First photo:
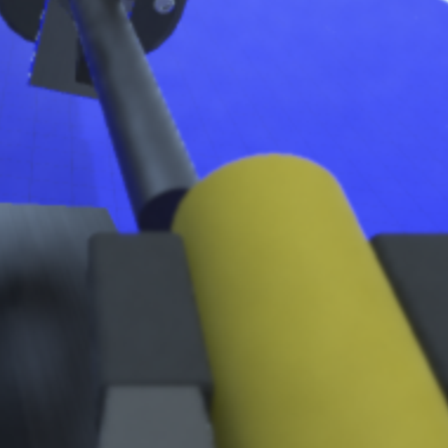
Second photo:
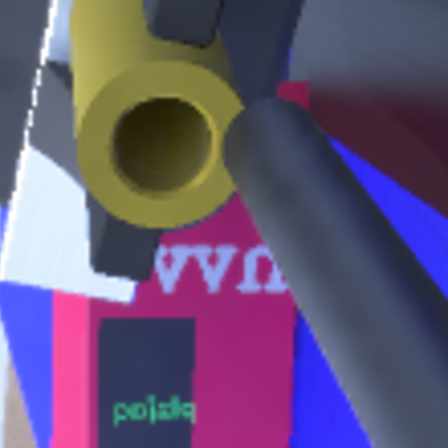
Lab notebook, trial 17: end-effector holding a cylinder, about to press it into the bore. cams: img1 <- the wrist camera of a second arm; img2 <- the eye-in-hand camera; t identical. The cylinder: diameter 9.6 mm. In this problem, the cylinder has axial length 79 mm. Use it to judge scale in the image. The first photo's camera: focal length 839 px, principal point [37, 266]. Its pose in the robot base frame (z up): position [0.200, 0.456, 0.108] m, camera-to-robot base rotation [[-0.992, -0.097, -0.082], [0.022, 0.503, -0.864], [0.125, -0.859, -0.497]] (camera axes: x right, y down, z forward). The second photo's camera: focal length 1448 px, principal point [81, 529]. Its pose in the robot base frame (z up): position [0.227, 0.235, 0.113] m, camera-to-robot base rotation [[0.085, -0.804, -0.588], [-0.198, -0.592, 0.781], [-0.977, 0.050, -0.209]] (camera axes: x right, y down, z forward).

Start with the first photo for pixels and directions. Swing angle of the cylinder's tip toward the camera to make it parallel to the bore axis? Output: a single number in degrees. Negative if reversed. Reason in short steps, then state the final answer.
Tip at [175, 220]
50 mm back along its center line: [114, 56]
If it were straight, that would be at [138, 43]
The difference has a component of 5.3 px away from the camera
At about 5.37 px/mm, that's 5.3 / 5.37 = 1.0 mm
Its back end leans asin(1.0 / 50) = 1° that way, so its tip points toward the camera
Answer: -1
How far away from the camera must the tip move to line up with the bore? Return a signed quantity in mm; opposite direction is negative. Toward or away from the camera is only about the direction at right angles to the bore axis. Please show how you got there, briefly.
The first photo: tip at [175, 220], bore at [258, 226]
The second photo: tip at [270, 146], bore at [163, 147]
Let g be the gap along the axis, d the offset away from the first photo's camera, and s the offset to the right in the first photo
s ≈ -8.9 mm
In the first photo it looks 3.9 mm out along the axis: 0.64 g - 0.77 d - 0.06 s = 3.9
In the second photo it looks 2.0 mm out along the axis: 0.37 g + 0.64 d + 0.67 s = 2.0
Solving: g = 11.9 mm, d = 5.5 mm
Answer: -5.5
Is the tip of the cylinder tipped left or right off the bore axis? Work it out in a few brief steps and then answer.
Tip at [175, 220]
50 mm back along its center line: [114, 56]
If it were straight, that would be at [138, 43]
The difference has a component of 26.4 px left
At about 5.93 px/mm, that's 26.4 / 5.93 = 4.5 mm
Its back end leans asin(4.5 / 50) = 5° that way, so its tip points right
Answer: right
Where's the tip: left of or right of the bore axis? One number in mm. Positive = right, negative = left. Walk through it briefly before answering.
Tip at [175, 220], bore at [258, 226]
Gap along the axis ≈ 12.0 mm
Pushed straight in, it lands at [188, 283]
Its miss has a component of 82.6 px left
Scale that way ≈ 9.27 px/mm
Offset = 82.6 / 9.27 = 8.9 mm
Answer: -8.9
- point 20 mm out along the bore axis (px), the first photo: [226, 129]
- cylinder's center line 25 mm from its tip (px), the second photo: [329, 240]
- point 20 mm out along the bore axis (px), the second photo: [178, 227]
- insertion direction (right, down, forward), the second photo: [-0.03, -0.59, 0.81]
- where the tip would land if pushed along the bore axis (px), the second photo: [255, 102]
